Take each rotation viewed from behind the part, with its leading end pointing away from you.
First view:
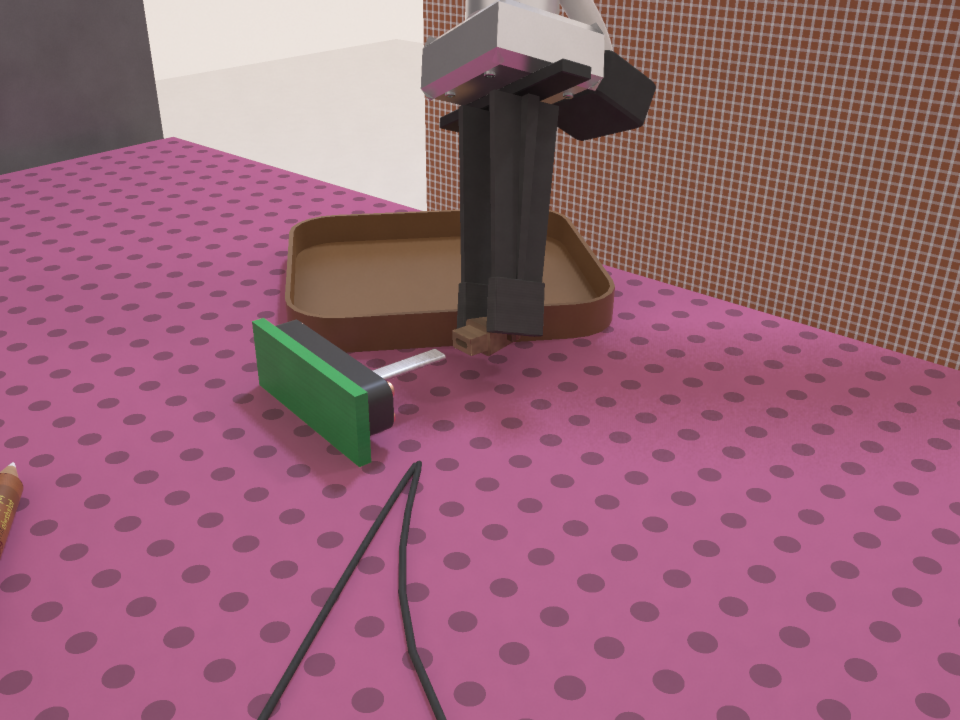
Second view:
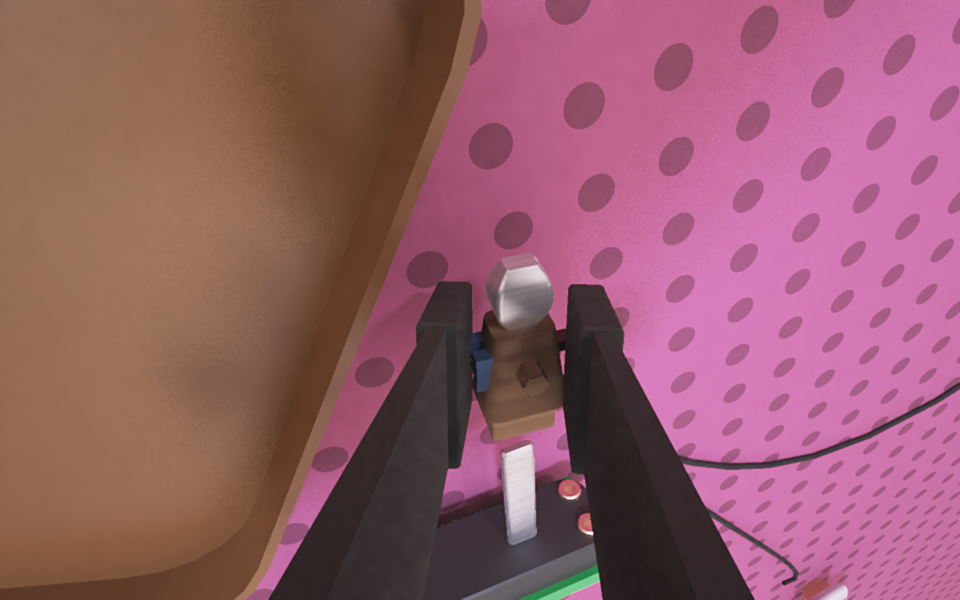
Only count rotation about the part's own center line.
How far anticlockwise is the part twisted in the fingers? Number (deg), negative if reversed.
+20
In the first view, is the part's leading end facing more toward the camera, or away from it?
Toward
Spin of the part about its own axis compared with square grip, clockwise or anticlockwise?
Anticlockwise
